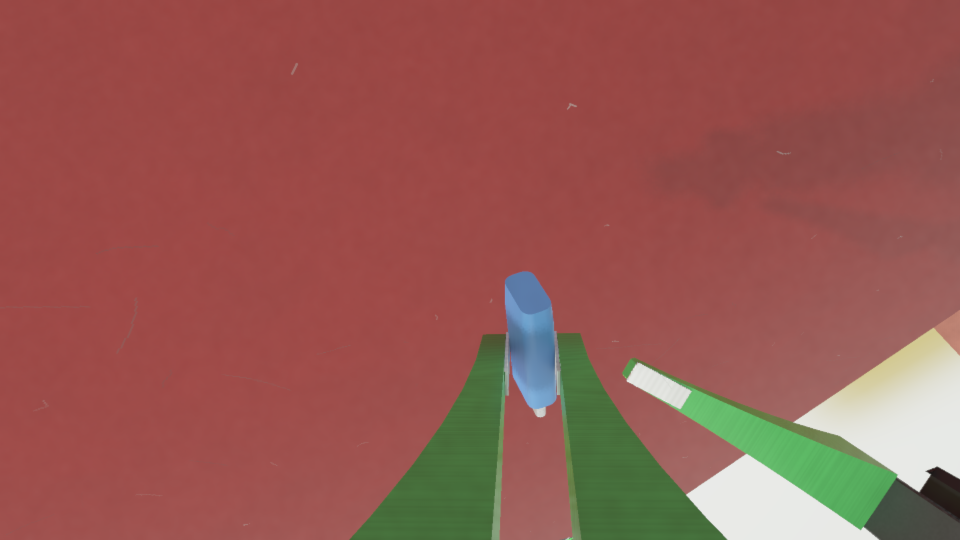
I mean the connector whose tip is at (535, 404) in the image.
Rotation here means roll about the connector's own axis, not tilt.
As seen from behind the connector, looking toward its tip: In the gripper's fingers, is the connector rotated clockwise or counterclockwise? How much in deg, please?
Counterclockwise, 23°
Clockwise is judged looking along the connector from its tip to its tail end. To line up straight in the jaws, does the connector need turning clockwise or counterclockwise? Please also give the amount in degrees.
Counterclockwise, 23°
